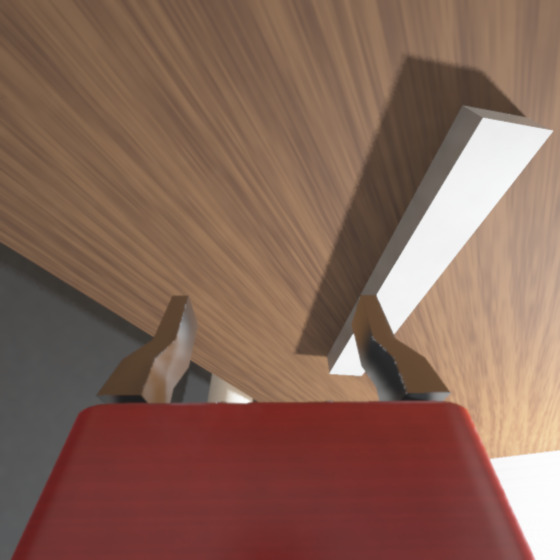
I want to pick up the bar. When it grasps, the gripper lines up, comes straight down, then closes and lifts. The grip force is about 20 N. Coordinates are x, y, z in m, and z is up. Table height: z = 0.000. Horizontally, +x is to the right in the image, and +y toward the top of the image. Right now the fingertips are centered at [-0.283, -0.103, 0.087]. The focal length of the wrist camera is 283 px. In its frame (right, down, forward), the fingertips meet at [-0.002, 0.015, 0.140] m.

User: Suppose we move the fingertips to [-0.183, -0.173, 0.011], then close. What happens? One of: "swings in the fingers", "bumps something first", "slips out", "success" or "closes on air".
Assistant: success
